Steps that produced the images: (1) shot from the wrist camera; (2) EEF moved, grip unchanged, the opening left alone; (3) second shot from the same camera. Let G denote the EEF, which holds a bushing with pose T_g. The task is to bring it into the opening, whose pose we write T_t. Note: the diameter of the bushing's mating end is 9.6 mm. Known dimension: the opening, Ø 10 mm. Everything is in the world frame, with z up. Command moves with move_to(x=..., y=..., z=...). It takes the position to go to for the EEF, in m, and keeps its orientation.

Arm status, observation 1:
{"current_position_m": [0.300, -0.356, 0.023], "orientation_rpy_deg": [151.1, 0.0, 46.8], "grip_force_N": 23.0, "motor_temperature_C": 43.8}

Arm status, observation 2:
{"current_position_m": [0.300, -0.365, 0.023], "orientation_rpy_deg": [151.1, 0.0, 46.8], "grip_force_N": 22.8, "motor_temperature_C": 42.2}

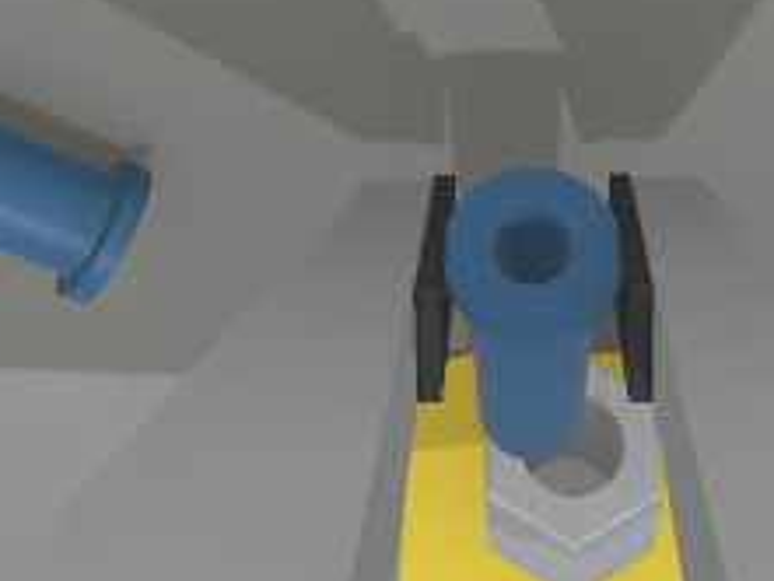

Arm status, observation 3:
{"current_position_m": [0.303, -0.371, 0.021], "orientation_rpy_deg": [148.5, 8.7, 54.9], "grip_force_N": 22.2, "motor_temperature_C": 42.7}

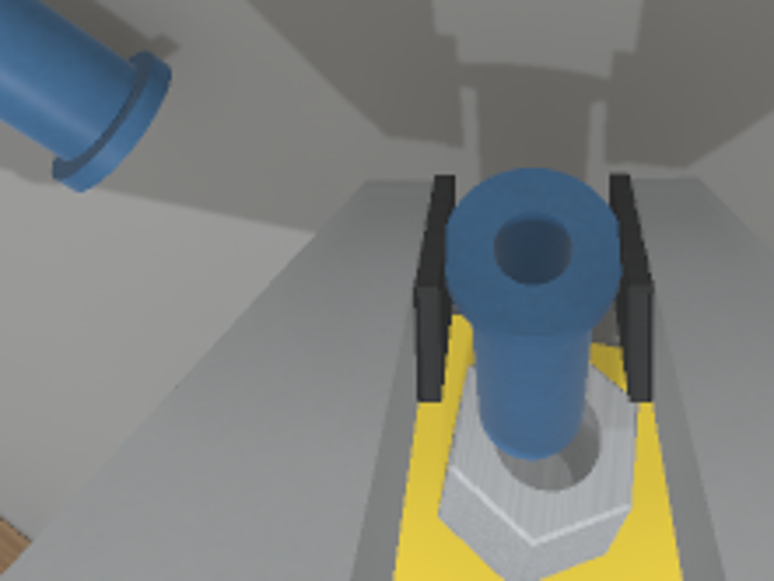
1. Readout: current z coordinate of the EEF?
0.021
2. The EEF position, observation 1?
[0.300, -0.356, 0.023]
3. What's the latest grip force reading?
22.2 N
